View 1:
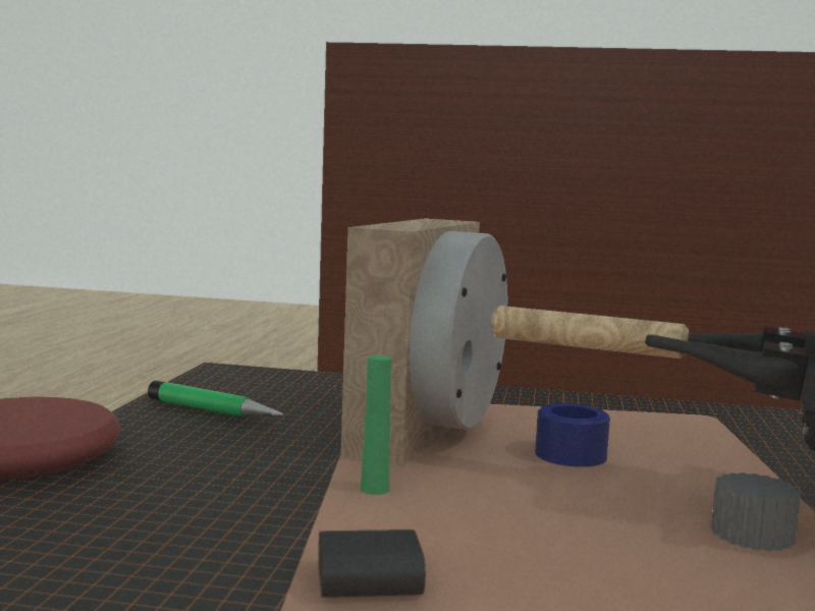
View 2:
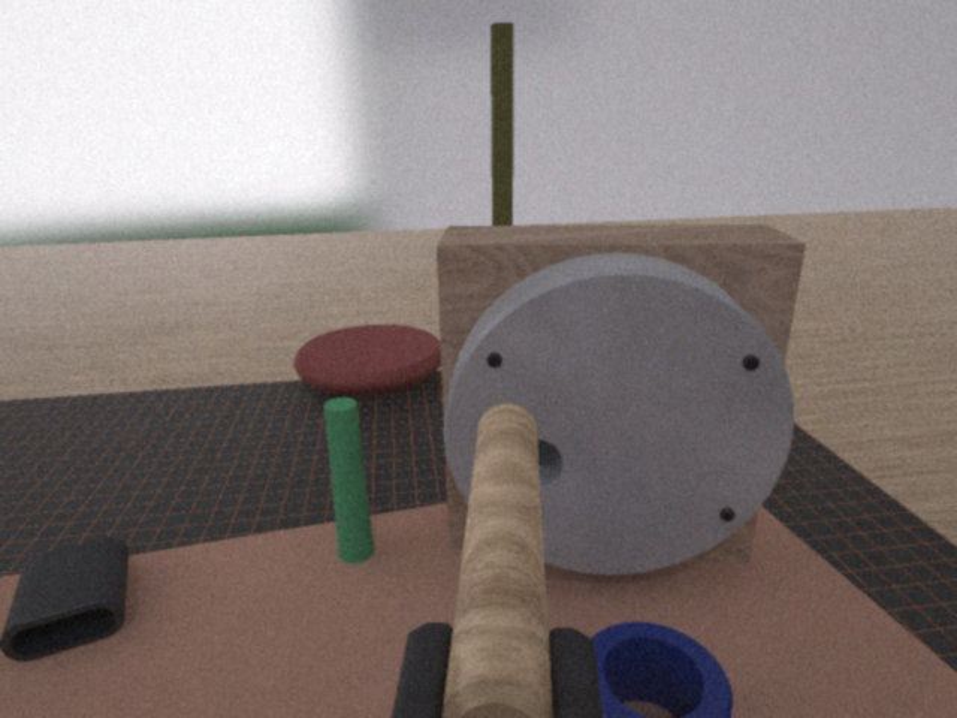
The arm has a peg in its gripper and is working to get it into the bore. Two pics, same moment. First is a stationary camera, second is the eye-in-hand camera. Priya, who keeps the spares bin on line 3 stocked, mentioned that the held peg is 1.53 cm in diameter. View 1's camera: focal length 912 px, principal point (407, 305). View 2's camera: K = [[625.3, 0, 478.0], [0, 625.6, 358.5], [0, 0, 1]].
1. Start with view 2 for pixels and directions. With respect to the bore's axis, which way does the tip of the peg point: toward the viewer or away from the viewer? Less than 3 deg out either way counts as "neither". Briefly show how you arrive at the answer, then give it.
If it were straight, the peg would be seen about 28° from end-on
It's seen about 28° from end-on
Its back end leans 28 - 28 = 0°
Answer: neither
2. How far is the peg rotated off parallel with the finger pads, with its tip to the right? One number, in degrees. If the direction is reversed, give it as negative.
-1
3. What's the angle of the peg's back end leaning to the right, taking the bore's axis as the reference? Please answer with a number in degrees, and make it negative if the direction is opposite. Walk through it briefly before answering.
Tip at (507, 426)
50 mm back along its center line: (503, 550)
If it were straight, that would be at (500, 549)
The difference has a component of 2.8 px to the right
At about 5.23 px/mm, that's 2.8 / 5.23 = 0.5 mm
Its back end leans asin(0.5 / 50) = 1° that way, so its tip points to the left
Answer: 1
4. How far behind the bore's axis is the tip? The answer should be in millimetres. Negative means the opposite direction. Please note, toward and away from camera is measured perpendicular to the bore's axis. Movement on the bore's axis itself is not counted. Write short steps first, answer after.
View 2: tip at (507, 426), bore at (535, 463)
View 1: tip at (494, 321), bore at (467, 356)
Let g be the gap along the axis, d the offset away from view 2's camera, and s the offset to the right in view 2
s ≈ -7.8 mm
In view 2 it looks -9.8 mm out along the axis: 0.52 g + 0.85 d + 0.03 s = -9.8
In view 1 it looks 10.9 mm out along the axis: 0.96 g + 0.06 d + 0.28 s = 10.9
Solving: g = 14.9 mm, d = -20.4 mm
Answer: -20.4
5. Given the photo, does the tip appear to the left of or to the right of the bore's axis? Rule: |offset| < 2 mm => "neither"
Left
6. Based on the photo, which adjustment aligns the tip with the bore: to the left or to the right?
Right
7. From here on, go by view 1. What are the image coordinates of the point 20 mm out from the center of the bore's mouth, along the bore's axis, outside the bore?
(506, 361)
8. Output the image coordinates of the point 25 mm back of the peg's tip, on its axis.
(546, 326)
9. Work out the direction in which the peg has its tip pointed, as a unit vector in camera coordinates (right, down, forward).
[-0.93, -0.10, 0.35]
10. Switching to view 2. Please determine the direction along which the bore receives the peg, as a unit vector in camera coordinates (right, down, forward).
[0.07, -0.37, 0.93]
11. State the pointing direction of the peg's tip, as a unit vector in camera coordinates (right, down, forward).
[0.06, -0.37, 0.93]
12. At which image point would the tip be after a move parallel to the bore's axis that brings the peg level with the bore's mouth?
(509, 402)
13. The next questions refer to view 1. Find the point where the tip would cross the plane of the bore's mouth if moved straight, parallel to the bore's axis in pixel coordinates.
(464, 318)
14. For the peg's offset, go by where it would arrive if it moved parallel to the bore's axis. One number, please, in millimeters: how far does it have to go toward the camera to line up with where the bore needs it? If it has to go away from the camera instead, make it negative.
-11.6 mm
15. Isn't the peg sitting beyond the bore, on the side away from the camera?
No
